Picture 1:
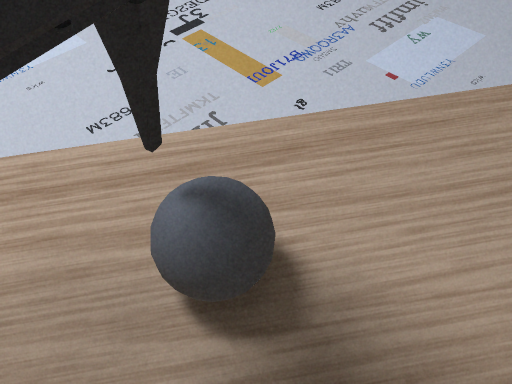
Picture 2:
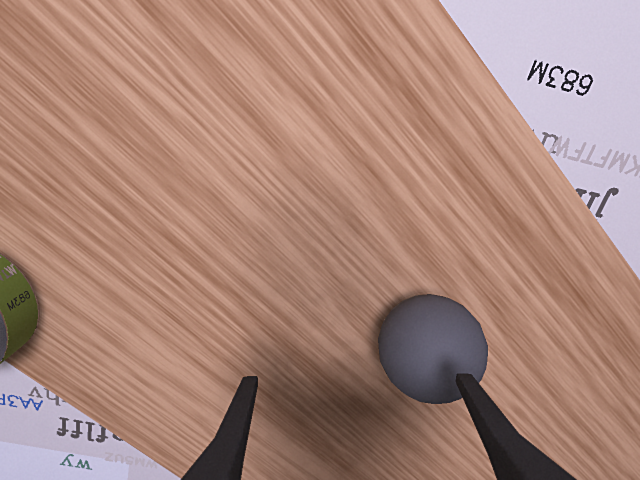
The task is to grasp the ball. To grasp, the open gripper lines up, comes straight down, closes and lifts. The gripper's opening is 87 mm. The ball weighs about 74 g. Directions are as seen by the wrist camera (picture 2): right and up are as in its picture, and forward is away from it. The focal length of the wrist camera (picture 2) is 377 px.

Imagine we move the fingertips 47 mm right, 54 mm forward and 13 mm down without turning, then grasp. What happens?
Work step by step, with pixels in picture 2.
Open fingertips: [353, 368] and [502, 366]
Their height above the table: 38 mm
Way in: clear.
The fingers overlap it by 23 mm from their tips.
Width at the pads: 57 mm
Once gripped, the pads press on it about 15° from head-on.
Weight: about 74 g
Center of mass: [430, 347], 9 mm horizontally from the middle of where it's gripped
The pads can hold that.
Answer: It's held firmly, and lifts cleanly.

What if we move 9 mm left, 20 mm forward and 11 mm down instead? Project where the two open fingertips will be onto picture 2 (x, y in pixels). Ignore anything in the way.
[246, 386] and [422, 384]

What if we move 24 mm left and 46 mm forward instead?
[228, 349] and [384, 348]
